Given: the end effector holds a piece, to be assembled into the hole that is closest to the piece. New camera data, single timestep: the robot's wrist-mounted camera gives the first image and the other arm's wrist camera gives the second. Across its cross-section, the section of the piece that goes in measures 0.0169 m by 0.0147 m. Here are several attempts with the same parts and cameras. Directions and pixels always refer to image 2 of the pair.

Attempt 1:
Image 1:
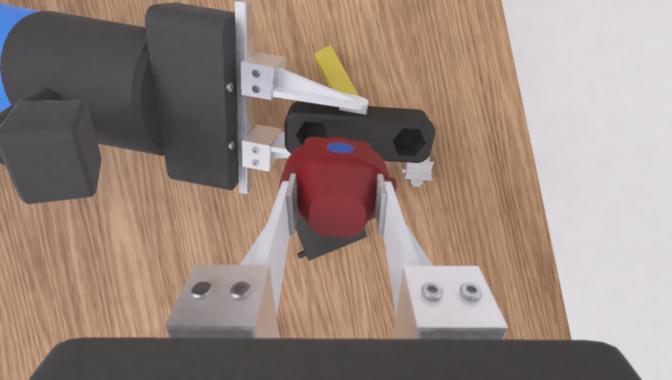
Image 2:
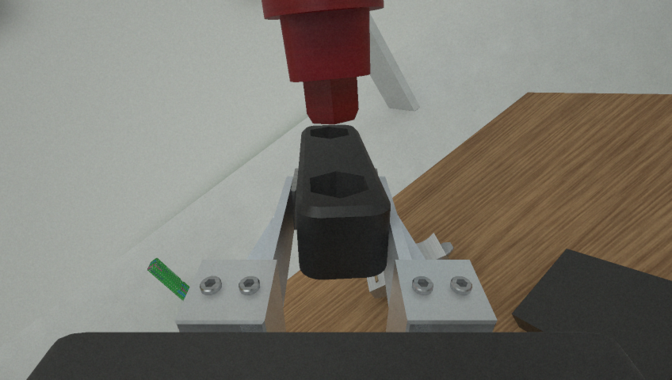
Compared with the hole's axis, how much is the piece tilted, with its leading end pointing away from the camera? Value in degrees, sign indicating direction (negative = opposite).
0
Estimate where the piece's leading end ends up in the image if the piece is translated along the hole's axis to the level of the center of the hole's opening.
x=333, y=167
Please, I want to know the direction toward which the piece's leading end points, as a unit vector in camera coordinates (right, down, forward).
[0.08, 0.90, 0.43]

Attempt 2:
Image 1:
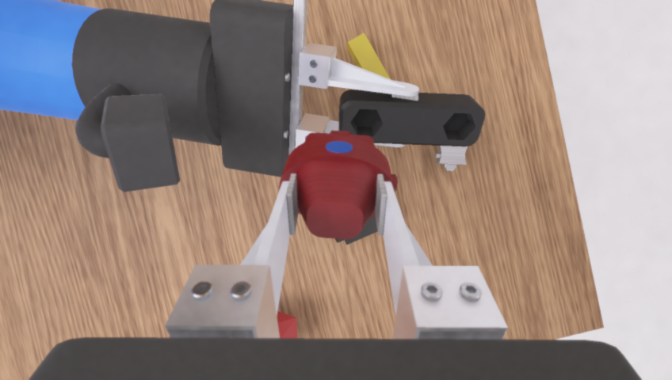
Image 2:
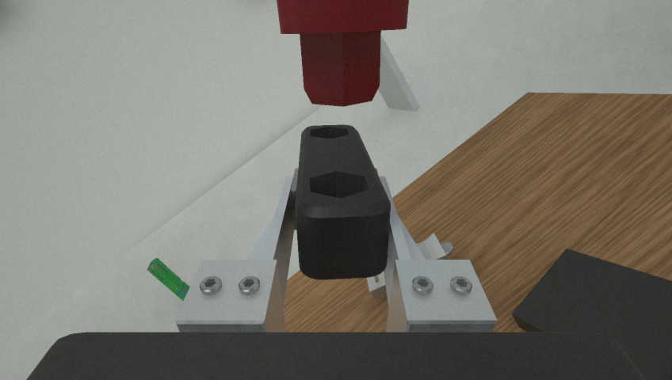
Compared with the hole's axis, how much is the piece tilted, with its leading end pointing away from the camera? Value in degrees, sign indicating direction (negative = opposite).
2
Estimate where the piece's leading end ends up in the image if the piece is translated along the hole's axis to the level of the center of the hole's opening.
x=341, y=209
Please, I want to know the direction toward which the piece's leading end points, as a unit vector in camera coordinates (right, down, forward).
[0.04, 0.89, 0.46]

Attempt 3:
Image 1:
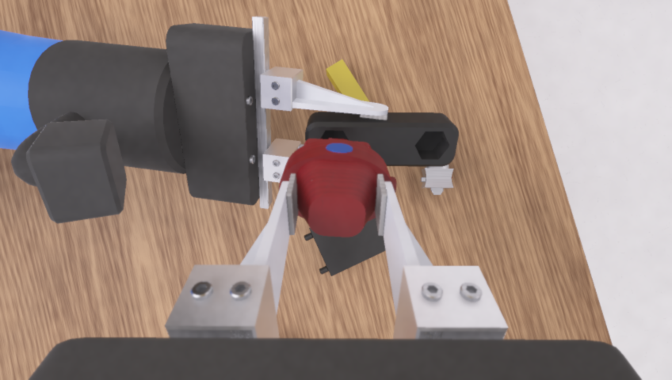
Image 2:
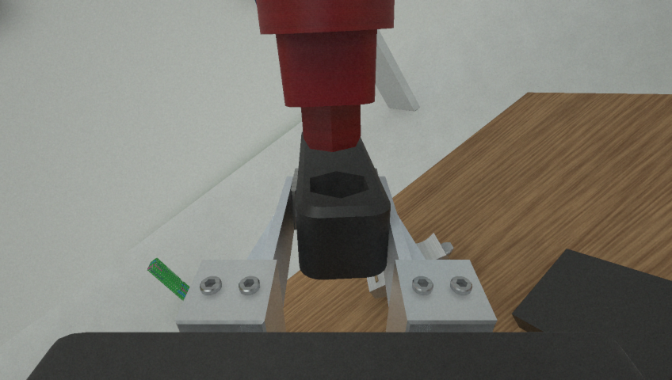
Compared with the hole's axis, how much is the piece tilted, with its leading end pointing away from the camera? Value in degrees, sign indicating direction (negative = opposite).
0
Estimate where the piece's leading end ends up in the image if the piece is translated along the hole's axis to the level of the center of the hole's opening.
x=333, y=181
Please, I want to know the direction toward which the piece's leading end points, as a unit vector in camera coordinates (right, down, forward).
[0.04, 0.90, 0.43]

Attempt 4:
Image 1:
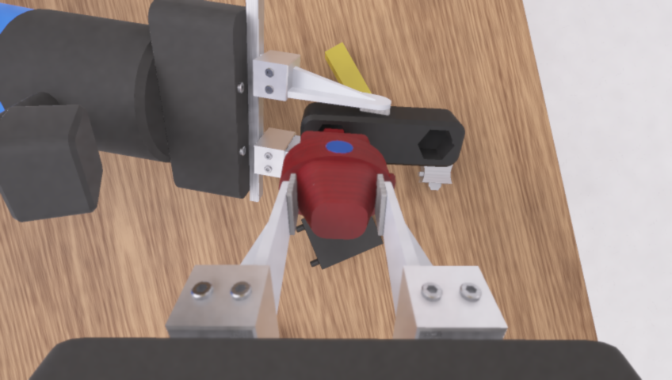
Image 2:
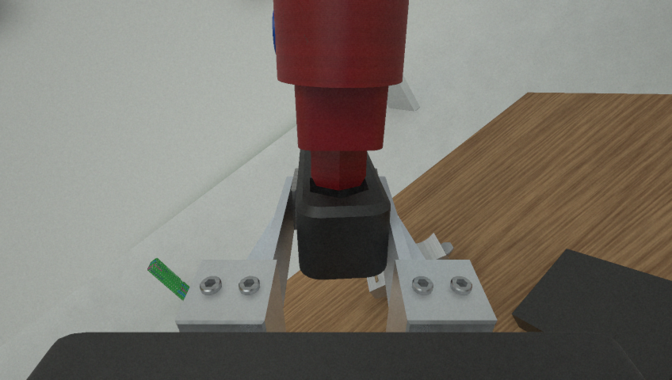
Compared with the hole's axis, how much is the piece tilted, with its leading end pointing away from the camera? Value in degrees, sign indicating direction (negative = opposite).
-3
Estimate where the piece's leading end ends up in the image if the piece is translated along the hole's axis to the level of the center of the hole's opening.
x=337, y=182
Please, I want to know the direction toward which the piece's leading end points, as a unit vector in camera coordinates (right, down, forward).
[-0.01, 0.92, 0.38]

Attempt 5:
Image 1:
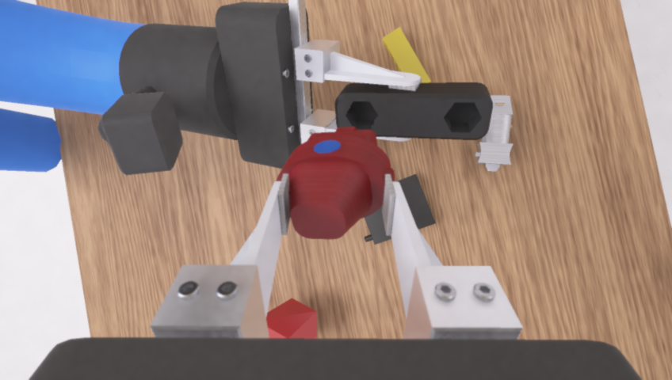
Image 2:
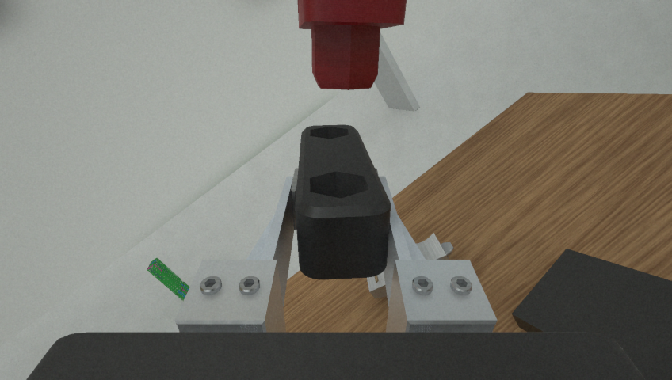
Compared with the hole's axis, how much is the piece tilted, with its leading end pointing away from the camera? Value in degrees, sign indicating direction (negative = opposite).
-3
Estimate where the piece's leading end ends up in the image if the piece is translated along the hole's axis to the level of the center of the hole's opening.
x=343, y=185
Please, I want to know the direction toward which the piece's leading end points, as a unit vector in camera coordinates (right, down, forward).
[-0.01, 0.92, 0.38]
